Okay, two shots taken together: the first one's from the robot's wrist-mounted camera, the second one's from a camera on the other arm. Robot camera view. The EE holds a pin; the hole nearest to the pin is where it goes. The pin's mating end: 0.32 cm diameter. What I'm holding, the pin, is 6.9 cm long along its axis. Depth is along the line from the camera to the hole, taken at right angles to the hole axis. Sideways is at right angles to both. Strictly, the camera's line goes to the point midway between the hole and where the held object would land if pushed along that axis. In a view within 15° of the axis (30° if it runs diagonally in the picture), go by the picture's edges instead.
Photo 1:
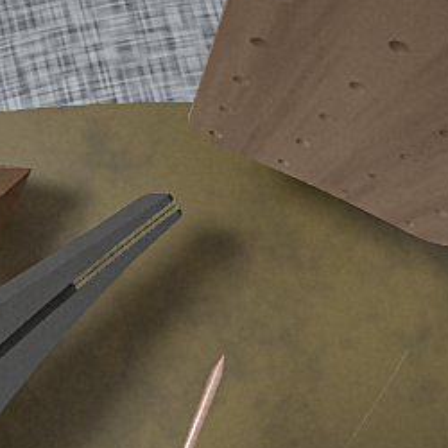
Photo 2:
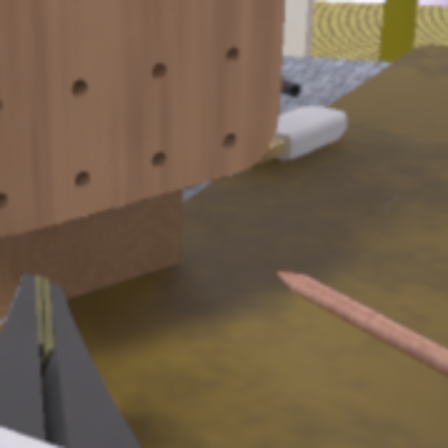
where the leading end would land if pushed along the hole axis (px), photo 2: [97, 175]

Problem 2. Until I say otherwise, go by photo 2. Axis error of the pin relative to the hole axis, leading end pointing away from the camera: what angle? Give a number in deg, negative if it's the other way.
0
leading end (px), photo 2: [278, 273]
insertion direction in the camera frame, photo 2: [-0.49, -0.34, 0.80]
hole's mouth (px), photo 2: [82, 179]
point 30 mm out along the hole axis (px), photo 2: [174, 230]

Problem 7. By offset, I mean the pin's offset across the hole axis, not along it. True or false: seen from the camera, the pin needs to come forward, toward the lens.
True
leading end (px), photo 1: [224, 355]
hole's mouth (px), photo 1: [284, 162]
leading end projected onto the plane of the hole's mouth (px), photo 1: [296, 168]
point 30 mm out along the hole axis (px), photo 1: [243, 267]
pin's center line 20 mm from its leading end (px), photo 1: [195, 429]
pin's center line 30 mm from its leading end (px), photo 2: [434, 356]
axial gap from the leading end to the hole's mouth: 52.4 mm
